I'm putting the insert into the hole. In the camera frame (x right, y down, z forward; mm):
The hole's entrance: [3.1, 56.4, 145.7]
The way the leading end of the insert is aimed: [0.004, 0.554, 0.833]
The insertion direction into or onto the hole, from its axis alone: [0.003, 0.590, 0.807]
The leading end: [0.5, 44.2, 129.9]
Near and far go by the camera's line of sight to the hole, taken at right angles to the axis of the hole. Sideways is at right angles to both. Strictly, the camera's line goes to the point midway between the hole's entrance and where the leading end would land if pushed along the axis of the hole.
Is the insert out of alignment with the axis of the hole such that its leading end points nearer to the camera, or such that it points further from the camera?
Further

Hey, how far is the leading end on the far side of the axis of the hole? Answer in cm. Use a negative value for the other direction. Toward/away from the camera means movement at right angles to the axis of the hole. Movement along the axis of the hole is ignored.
0.04

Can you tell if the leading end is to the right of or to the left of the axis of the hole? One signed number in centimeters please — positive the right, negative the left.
-0.26

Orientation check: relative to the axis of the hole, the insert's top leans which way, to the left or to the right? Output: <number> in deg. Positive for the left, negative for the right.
0
